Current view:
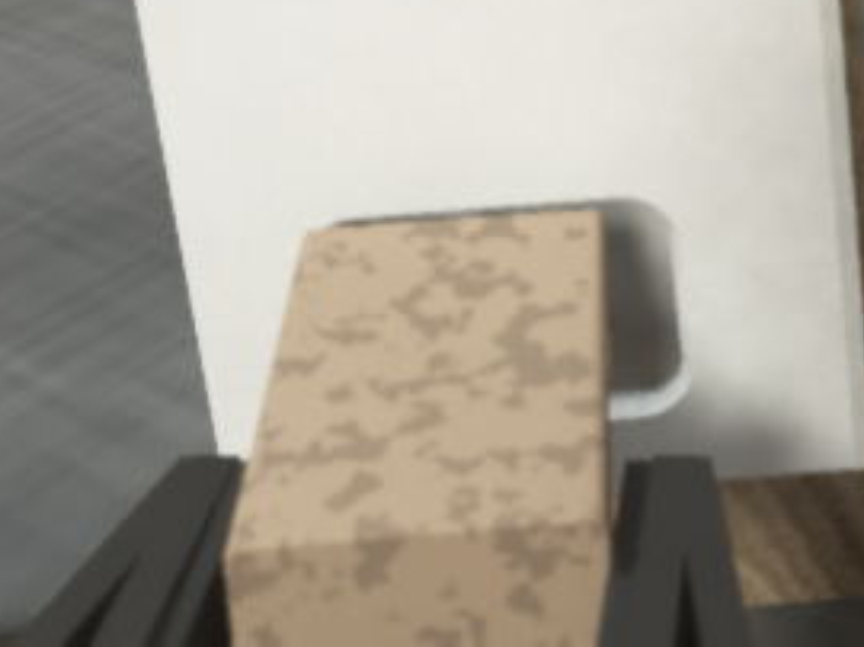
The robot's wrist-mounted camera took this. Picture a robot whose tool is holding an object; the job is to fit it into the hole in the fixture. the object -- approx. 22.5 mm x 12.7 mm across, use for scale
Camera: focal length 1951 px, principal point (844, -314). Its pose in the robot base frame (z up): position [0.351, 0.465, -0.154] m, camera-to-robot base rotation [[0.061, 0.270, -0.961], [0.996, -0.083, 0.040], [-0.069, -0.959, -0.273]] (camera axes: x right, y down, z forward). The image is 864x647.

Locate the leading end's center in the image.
(458, 290)
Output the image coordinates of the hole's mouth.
(500, 319)
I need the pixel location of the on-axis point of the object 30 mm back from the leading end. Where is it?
(428, 578)
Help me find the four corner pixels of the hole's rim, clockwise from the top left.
(307, 231), (664, 203), (686, 403), (340, 431)
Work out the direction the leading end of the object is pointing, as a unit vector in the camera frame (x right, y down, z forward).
[-0.12, -0.30, 0.94]
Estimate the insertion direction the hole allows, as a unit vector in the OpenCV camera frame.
[-0.03, -0.27, 0.96]
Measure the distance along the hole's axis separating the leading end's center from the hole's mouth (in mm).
5.3 mm
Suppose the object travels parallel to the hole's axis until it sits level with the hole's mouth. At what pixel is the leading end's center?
(469, 251)
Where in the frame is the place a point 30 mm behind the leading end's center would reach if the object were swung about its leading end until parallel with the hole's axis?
(381, 567)
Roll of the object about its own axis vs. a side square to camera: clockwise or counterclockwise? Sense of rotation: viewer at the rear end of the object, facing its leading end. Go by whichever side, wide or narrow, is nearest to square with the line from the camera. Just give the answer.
counterclockwise
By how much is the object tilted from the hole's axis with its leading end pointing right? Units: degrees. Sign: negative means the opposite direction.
-6
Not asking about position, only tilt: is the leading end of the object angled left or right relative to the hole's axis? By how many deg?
left, 6°
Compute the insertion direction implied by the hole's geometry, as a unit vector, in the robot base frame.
[-1.00, 0.03, 0.00]
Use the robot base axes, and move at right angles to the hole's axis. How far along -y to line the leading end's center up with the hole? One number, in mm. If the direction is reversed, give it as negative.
-1.7
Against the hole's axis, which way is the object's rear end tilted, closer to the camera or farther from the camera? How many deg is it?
farther, 1°
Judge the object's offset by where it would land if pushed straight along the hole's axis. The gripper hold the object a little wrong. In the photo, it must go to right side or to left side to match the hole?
Right side
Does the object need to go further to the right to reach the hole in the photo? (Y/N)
Y
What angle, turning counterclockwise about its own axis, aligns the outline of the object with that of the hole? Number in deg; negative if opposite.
4
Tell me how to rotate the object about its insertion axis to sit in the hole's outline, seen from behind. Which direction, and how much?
Counterclockwise, 4 degrees
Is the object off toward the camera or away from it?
toward
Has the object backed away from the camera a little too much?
No
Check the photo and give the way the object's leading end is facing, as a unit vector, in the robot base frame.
[-1.00, -0.06, 0.04]
